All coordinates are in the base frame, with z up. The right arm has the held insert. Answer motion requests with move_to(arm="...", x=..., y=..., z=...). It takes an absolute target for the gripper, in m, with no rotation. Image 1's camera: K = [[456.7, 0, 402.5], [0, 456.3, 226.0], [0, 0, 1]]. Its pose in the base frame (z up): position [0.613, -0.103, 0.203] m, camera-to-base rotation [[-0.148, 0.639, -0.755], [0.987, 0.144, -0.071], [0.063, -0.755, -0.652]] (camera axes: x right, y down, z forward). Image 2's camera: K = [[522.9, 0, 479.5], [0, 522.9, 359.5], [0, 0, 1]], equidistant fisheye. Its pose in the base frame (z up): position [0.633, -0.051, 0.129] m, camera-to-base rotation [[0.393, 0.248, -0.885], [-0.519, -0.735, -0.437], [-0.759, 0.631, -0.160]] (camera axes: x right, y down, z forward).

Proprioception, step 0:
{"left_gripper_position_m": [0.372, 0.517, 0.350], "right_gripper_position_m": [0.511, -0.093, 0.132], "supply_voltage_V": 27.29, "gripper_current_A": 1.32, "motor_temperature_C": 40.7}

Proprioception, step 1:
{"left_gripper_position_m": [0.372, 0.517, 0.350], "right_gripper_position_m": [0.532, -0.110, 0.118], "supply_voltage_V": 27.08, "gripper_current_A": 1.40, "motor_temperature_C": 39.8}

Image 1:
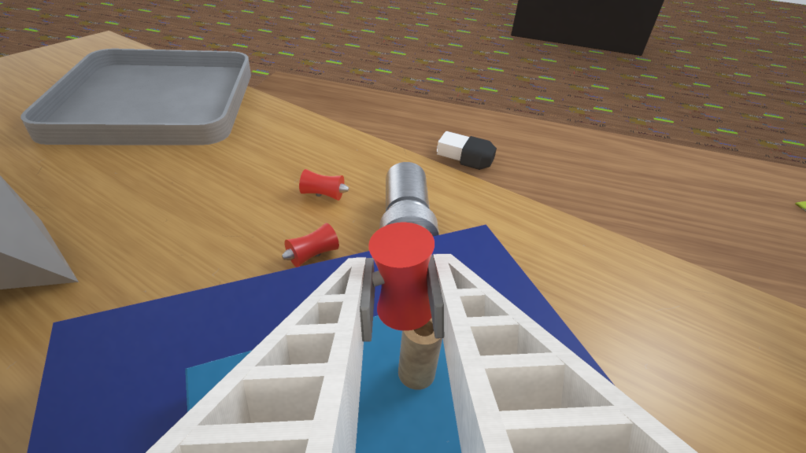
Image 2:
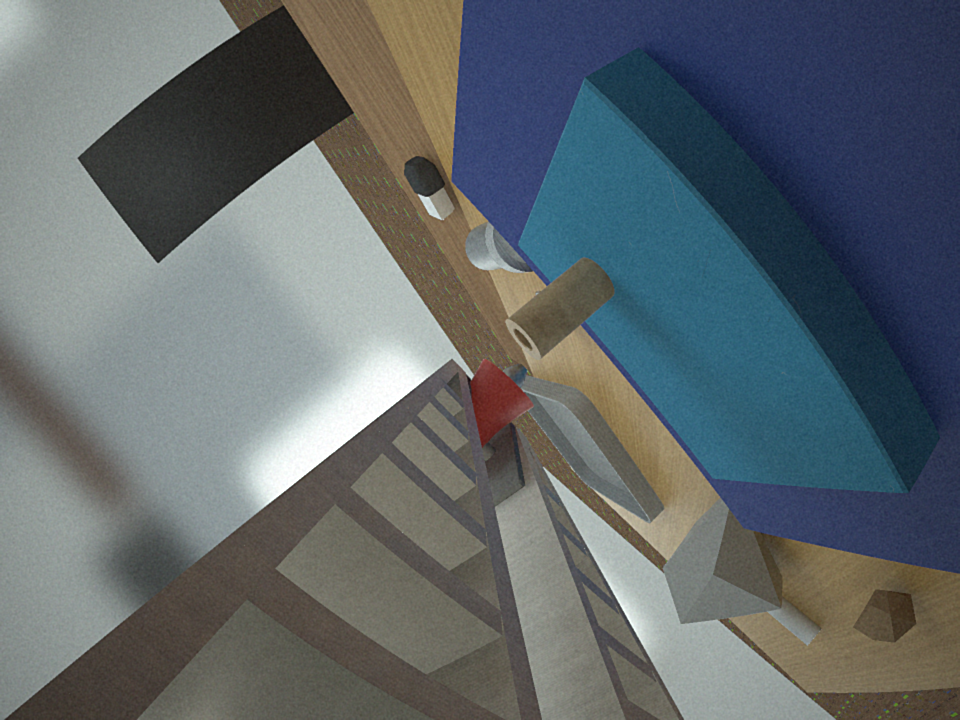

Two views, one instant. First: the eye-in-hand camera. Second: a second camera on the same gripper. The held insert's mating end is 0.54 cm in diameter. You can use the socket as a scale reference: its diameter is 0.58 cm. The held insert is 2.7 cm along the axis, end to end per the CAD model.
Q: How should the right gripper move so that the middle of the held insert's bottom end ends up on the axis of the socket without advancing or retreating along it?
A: move_to(arm="right", x=0.531, y=-0.105, z=0.118)
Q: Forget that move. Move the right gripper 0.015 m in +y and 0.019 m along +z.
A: move_to(arm="right", x=0.532, y=-0.095, z=0.137)
